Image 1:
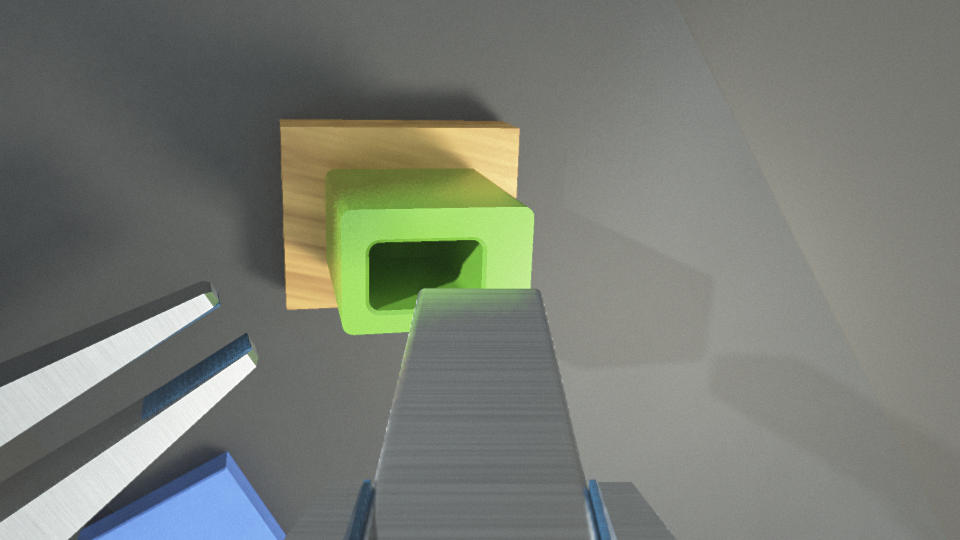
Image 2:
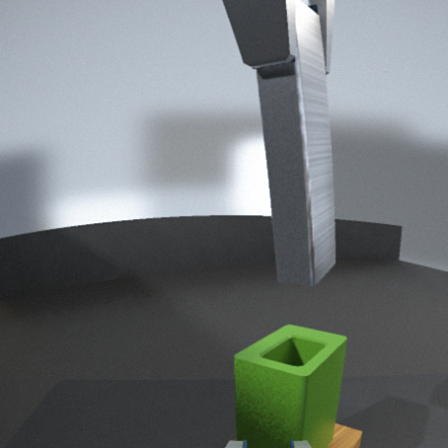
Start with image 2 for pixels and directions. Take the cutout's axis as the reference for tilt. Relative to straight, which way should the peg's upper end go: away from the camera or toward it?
Its upper end should go away from the camera.
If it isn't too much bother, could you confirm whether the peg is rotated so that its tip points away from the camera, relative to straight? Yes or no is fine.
Yes
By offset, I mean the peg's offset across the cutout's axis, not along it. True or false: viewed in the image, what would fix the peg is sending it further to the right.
False
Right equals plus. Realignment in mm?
-3.5 mm
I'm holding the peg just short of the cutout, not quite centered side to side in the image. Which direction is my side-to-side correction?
Leftward.
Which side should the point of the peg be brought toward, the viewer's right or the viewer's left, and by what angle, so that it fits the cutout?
The viewer's left, 6°
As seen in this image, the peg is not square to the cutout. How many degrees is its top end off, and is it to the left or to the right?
6 degrees, to the left
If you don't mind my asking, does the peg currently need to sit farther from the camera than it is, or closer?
closer
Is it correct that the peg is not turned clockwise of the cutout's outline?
Yes
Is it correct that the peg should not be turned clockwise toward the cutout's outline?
No
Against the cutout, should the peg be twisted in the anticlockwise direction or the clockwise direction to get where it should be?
clockwise
